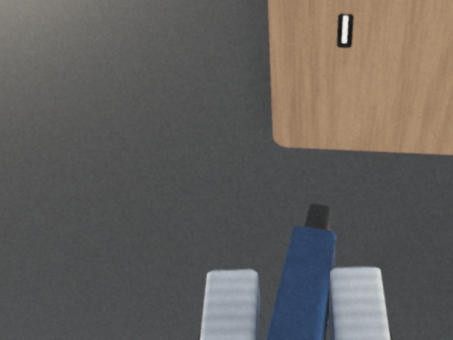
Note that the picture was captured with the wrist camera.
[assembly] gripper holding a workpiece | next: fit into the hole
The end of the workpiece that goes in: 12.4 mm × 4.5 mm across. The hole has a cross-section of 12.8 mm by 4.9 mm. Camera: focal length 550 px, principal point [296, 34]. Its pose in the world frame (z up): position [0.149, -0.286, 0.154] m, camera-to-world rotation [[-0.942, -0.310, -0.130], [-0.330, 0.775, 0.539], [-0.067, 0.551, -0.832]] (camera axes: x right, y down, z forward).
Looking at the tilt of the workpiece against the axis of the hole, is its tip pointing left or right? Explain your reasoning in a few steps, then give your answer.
Tip at [319, 227]
20 mm back along its center line: [303, 312]
If it were straight, that would be at [315, 323]
The difference has a component of 12.0 px left
At about 5.76 px/mm, that's 12.0 / 5.76 = 2.1 mm
Its back end leans asin(2.1 / 20) = 6° that way, so its tip points right
Answer: right
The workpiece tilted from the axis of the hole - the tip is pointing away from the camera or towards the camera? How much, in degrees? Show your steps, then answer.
Tip at [319, 227]
20 mm back along its center line: [303, 312]
If it were straight, that would be at [315, 323]
The difference has a component of 9.0 px towards the camera
At about 3.18 px/mm, that's 9.0 / 3.18 = 2.8 mm
Its back end leans asin(2.8 / 20) = 8° that way, so its tip points away from the camera
Answer: 8 degrees away
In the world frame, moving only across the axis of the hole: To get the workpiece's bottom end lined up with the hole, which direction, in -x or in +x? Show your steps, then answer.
Move right ≈ 5.8 mm, along [-0.93, -0.36, 0.00]
Move away from the camera ≈ -0.7 mm, along [-0.36, 0.93, 0.00]
x: 5.8 × -0.93 + -0.7 × -0.36 = -5.1 mm
Answer: -x
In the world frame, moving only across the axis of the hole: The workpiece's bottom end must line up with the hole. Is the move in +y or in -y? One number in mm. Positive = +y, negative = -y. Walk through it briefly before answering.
Move right ≈ 5.8 mm, along [-0.93, -0.36, 0.00]
Move away from the camera ≈ -0.7 mm, along [-0.36, 0.93, 0.00]
y: 5.8 × -0.36 + -0.7 × 0.93 = -2.7 mm
Answer: -2.7
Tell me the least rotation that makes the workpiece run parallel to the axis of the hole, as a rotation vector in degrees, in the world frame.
[-5, -9, 0]
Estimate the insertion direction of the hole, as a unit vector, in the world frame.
[0.00, 0.00, -1.00]
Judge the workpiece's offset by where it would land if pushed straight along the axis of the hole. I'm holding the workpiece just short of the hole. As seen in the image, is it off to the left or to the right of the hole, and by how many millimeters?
To the left, 5.8 mm
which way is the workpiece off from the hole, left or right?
left
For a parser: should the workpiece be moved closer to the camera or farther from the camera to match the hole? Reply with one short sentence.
It should be moved closer to the camera.
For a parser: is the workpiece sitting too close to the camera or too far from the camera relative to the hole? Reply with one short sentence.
It is too far from the camera.
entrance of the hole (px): [345, 31]
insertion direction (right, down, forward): [0.07, -0.55, 0.83]
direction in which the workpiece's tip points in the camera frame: [0.17, -0.42, 0.89]
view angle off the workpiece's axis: 45 degrees
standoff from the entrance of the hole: 72.6 mm
